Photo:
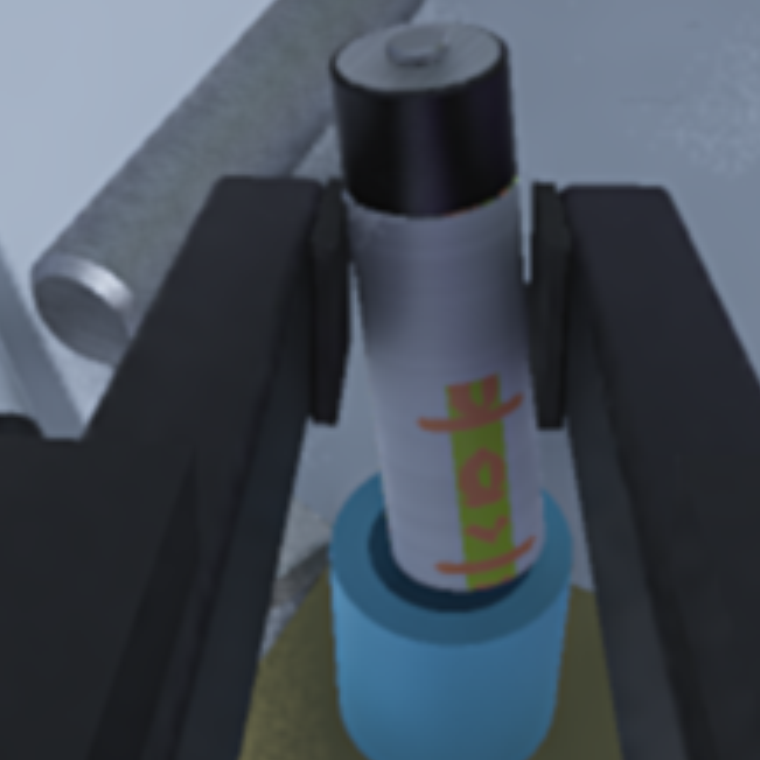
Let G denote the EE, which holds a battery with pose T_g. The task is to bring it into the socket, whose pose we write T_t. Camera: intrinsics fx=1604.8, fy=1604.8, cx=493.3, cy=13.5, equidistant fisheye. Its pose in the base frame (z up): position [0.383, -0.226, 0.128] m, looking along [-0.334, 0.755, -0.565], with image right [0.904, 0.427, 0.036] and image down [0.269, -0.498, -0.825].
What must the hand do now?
Tilt the battery's top 6.3 degrees to the right and 12.0 degrees nearer to the camera, pivoting on its leading end. Move the battery 1.6 mm to the left and 1.4 mm further from the camera. Then push it straight in.
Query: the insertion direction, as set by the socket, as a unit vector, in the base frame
[0.00, 0.00, -1.00]
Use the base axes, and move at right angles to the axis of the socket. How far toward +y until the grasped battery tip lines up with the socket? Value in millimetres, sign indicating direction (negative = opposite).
0.7
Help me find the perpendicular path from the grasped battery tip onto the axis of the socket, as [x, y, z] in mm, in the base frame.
[-2.0, 0.7, 0.0]
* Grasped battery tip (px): (468, 541)
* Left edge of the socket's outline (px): (368, 541)
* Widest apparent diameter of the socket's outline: 167 px
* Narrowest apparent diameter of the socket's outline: 131 px
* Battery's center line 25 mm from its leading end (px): (445, 321)
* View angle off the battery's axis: 49.0 degrees
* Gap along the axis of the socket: 2.7 mm
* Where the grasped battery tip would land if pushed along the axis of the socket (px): (467, 558)
